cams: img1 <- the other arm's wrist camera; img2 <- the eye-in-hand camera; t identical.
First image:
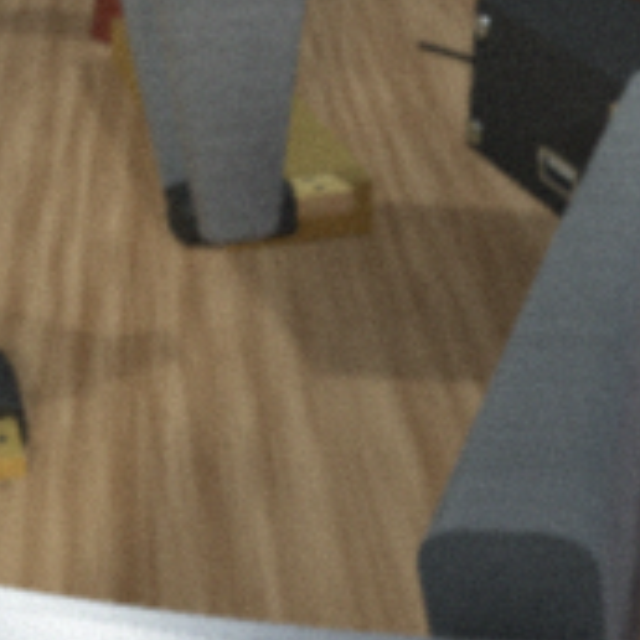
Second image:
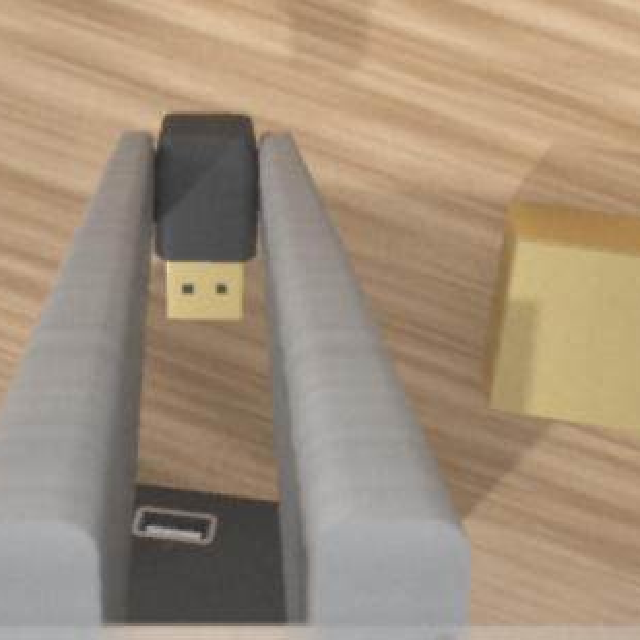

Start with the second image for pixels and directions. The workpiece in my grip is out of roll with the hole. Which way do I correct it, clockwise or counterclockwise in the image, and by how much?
Clockwise, by 10°.
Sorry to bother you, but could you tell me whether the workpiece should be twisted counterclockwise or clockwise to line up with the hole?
Clockwise
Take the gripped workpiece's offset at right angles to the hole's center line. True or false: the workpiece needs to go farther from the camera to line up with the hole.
True
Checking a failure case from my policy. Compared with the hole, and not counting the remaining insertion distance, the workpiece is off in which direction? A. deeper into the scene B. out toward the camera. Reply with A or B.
B
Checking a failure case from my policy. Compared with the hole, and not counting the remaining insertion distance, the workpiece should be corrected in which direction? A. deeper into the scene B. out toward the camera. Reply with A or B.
A
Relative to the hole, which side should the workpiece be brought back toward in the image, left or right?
Left
